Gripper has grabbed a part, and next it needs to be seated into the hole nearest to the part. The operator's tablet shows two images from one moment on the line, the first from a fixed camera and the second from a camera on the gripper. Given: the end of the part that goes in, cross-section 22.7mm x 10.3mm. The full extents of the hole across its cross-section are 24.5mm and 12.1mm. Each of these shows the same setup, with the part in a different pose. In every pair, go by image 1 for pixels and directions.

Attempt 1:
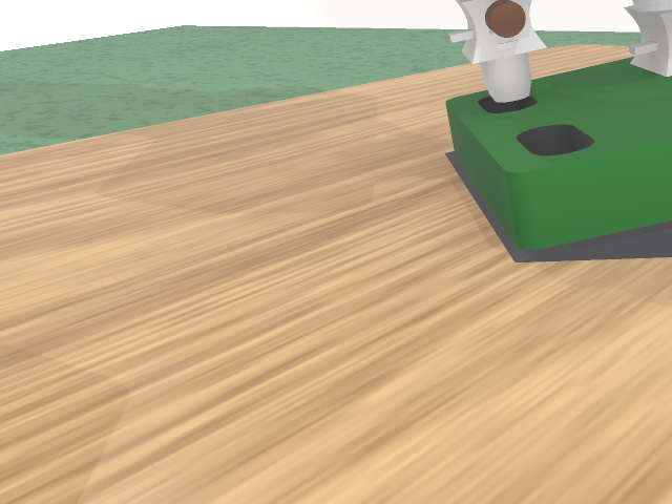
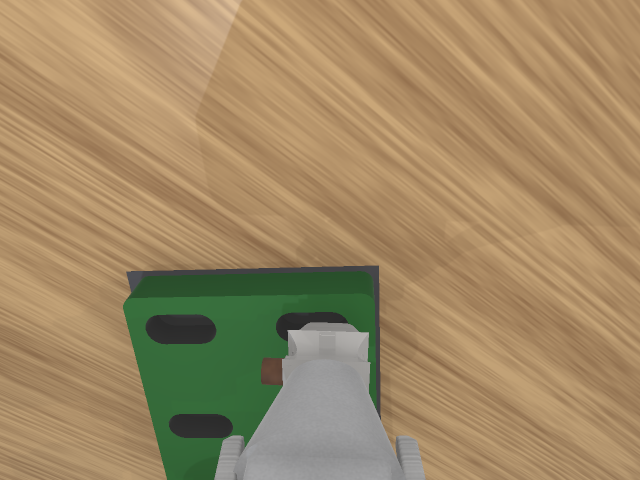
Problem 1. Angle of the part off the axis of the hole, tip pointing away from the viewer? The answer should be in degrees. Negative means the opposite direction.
0
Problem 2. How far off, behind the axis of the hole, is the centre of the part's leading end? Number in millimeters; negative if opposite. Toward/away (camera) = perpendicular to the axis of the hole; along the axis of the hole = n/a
6.0
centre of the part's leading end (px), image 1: (509, 94)

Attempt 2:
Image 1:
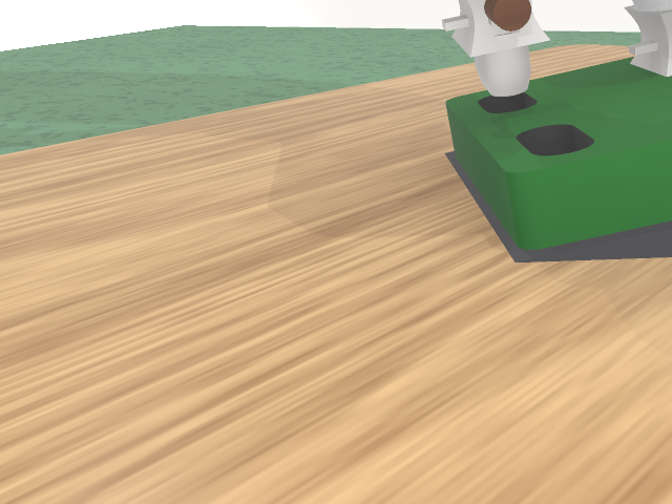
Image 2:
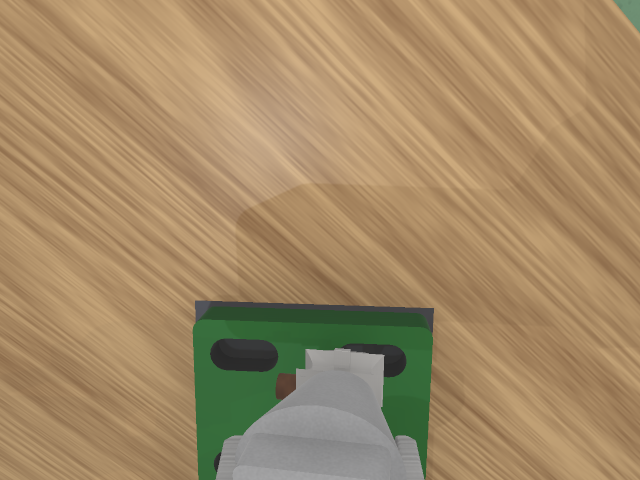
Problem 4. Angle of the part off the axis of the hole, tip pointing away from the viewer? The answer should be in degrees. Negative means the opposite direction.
5
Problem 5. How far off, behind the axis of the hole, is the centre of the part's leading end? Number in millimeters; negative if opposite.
-8.0
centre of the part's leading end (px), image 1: (504, 85)

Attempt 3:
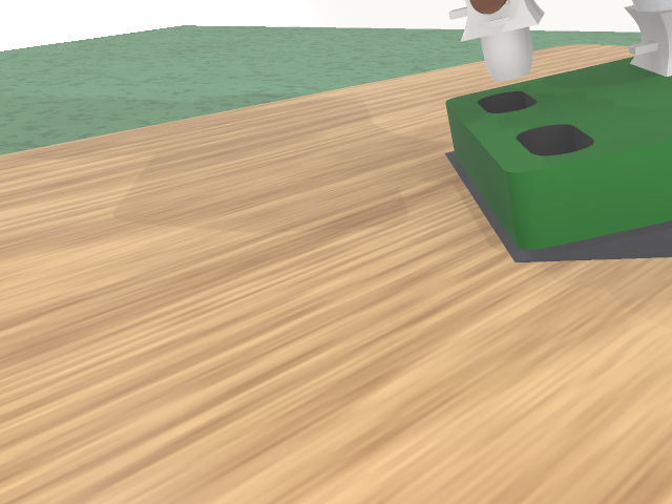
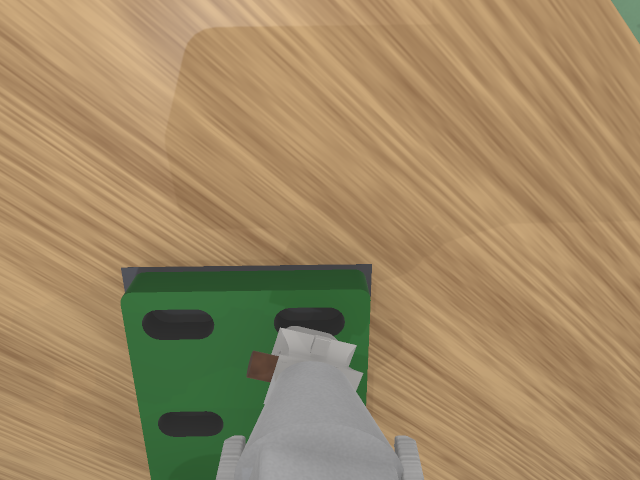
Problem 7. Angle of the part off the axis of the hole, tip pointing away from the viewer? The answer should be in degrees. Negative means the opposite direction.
-2
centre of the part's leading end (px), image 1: (512, 73)

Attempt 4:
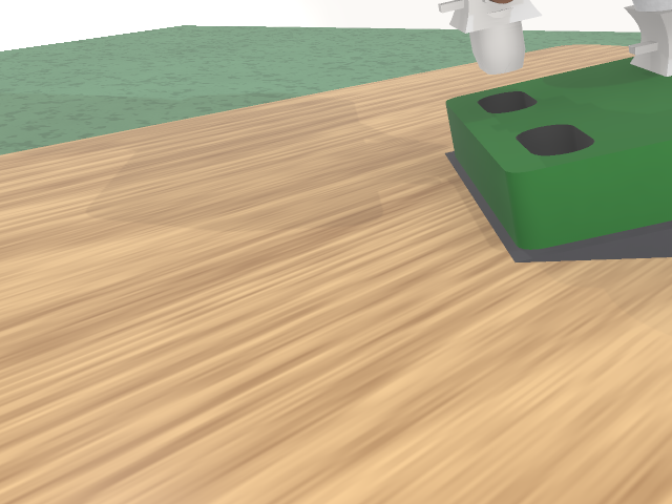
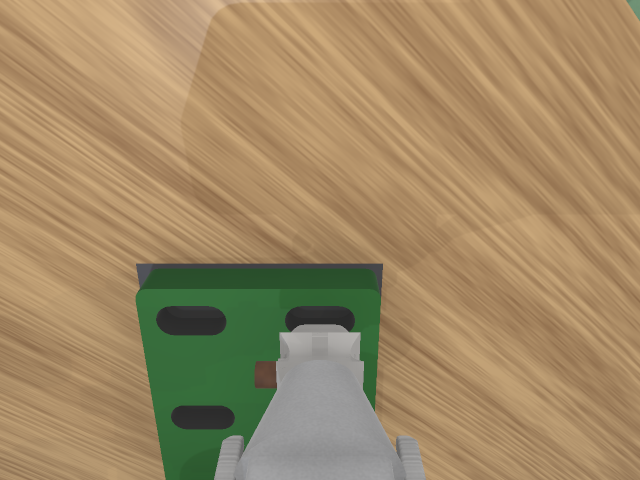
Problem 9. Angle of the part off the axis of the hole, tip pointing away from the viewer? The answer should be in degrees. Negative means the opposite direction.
0
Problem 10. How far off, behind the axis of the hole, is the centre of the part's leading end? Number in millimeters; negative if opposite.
0.0
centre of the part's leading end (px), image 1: (500, 67)

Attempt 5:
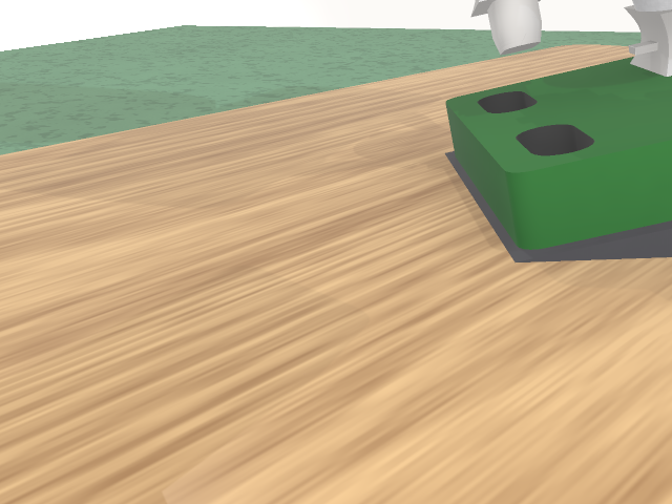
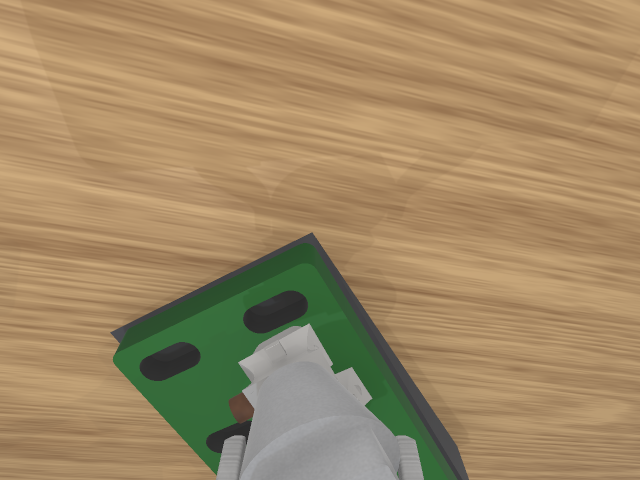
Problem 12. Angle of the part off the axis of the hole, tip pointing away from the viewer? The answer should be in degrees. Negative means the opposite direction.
-13
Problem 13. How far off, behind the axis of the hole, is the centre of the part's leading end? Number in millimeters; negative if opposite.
0.9
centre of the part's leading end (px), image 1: (519, 48)
